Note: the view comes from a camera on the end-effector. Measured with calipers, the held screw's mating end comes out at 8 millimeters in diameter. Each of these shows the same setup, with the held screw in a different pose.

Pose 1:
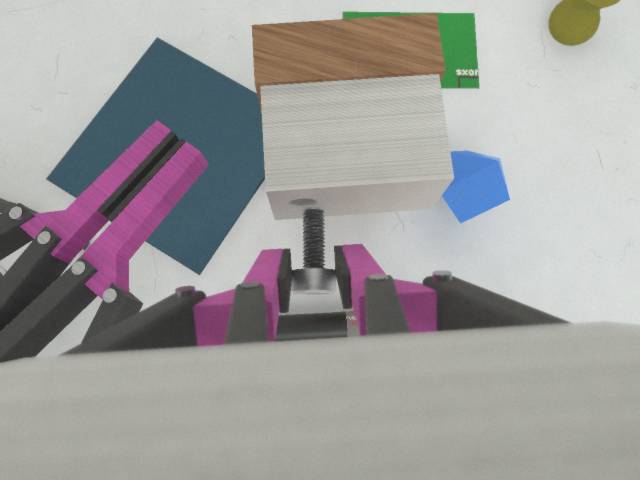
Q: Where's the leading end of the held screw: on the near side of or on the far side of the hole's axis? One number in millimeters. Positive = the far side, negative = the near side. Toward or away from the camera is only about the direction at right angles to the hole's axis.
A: -0.1
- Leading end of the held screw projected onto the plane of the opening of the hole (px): (313, 202)

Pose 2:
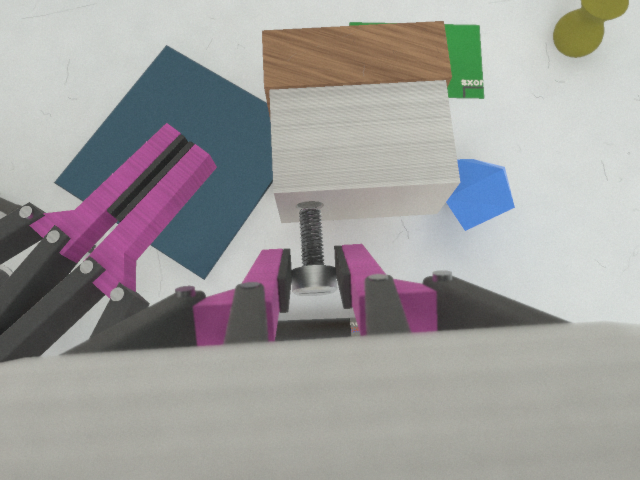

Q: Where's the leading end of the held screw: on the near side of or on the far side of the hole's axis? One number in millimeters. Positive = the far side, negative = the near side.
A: 0.0
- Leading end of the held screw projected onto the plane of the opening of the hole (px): (309, 205)
